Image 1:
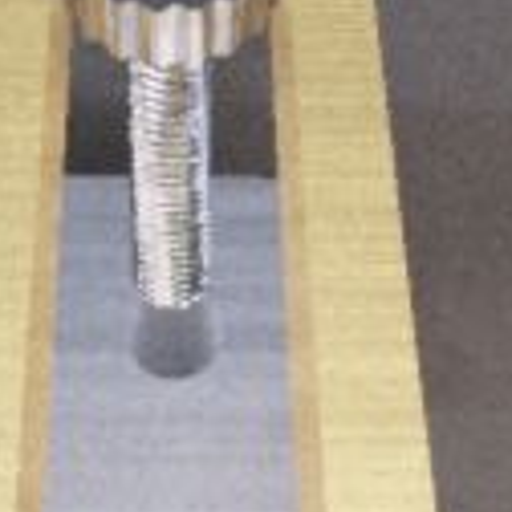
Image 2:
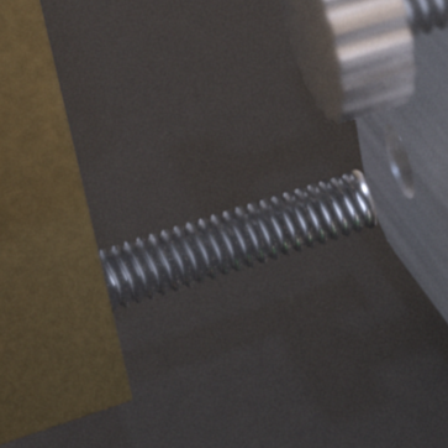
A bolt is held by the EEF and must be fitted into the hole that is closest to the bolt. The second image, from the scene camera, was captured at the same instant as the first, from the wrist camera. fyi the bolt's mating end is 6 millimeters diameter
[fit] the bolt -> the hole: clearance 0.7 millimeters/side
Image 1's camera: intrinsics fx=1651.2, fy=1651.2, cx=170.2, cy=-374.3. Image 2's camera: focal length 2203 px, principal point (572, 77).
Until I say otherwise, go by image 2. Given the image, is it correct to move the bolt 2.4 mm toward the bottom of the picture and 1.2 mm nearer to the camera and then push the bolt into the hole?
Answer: Not yet. That move goes the wrong way. Shift the bolt 2.4 mm toward the top of the picture and 1.2 mm nearer to the camera. Then guide it straight in.
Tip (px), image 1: (170, 275)
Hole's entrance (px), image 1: (173, 333)
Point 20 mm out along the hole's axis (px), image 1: (174, 187)
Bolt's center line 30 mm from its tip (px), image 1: (170, 33)
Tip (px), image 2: (366, 198)
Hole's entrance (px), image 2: (399, 161)
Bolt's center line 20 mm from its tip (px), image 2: (164, 262)
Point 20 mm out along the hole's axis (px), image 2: (198, 224)
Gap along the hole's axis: 3.9 mm
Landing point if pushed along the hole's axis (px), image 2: (403, 186)
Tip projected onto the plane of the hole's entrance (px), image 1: (170, 301)
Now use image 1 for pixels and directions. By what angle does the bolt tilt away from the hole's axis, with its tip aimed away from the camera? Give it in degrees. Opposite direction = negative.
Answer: 0
